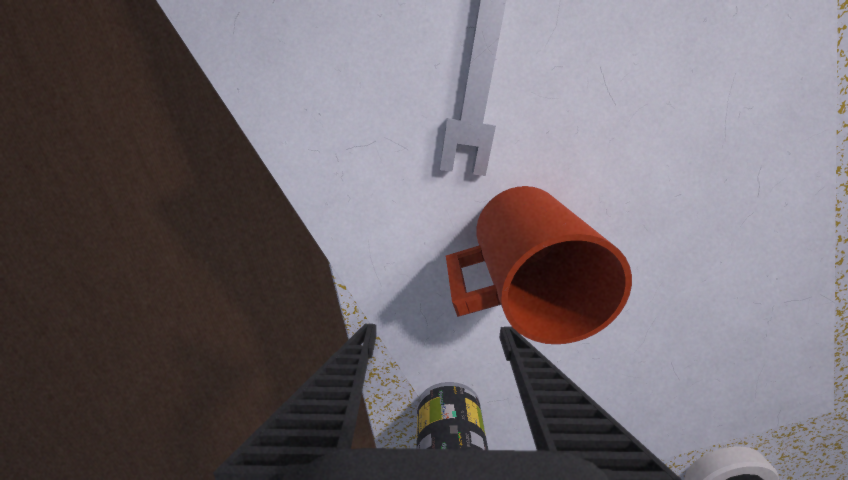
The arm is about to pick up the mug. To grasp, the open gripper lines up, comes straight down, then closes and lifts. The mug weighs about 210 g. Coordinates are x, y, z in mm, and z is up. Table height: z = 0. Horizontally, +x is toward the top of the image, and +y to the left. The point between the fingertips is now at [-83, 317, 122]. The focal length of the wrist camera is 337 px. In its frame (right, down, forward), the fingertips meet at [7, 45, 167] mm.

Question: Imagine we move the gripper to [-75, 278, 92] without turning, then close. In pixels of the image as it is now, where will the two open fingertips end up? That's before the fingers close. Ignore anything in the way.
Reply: [451, 284] and [558, 286]

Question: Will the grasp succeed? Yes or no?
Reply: Yes

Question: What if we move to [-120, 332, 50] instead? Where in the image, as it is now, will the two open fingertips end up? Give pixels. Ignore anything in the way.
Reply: [372, 306] and [455, 308]

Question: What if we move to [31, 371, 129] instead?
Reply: [197, 69] and [377, 75]
